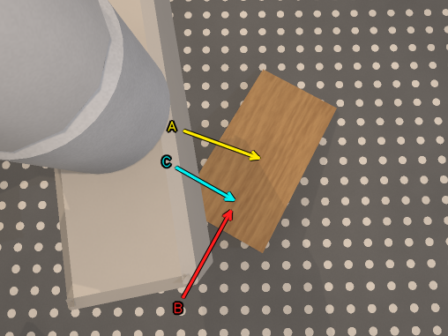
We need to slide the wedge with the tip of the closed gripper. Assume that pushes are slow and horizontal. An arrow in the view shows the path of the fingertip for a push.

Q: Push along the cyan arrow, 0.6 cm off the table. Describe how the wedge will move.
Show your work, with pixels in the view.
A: The push goes from (176, 167) to (233, 199).
In the view, it goes mostly right.
The center of mass is at (252, 172).
The push's line passes below the center of mass.
Pushing right, below the center of mass, turns it counterclockwise.
Answer: It slides, and turns counterclockwise by about 30° (seen from above).
